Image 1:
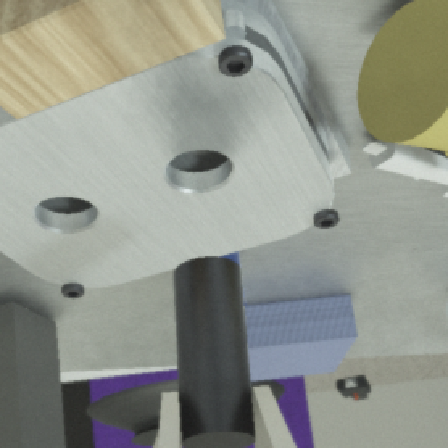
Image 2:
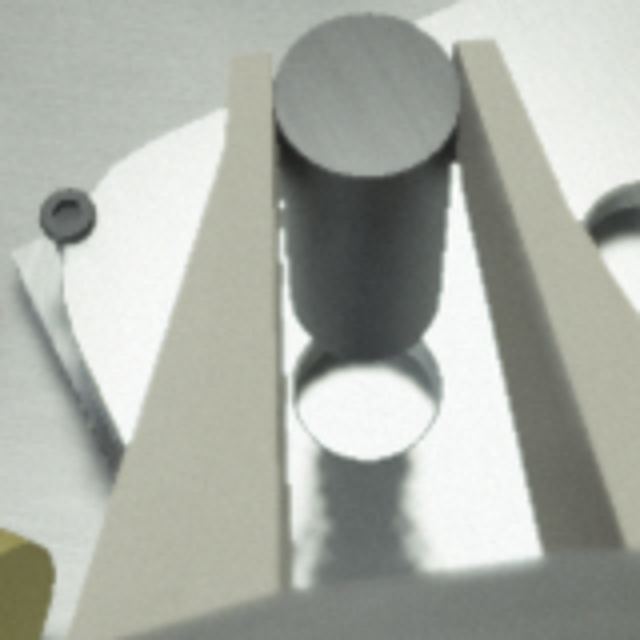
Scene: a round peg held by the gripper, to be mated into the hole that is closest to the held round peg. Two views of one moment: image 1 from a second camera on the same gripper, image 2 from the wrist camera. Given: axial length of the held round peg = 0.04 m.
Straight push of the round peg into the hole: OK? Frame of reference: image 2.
Yes. It's lined up and straight, so slide it straight in.
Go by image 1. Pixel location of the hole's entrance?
(199, 172)
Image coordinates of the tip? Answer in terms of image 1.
(207, 273)
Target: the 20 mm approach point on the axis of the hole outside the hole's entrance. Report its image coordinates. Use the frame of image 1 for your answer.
(204, 246)
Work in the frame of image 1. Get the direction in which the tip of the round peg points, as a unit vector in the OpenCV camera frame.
[-0.05, -0.94, 0.35]
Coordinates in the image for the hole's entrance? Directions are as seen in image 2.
(366, 386)
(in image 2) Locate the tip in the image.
(365, 288)
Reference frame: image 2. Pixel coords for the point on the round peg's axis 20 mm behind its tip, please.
(366, 198)
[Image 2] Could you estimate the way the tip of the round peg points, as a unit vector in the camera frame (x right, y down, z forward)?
[0.03, 0.52, 0.86]
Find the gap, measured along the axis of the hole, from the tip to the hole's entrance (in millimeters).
27
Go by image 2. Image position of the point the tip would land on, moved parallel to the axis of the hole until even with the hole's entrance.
(365, 387)
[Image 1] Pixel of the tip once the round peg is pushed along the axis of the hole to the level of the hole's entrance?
(199, 172)
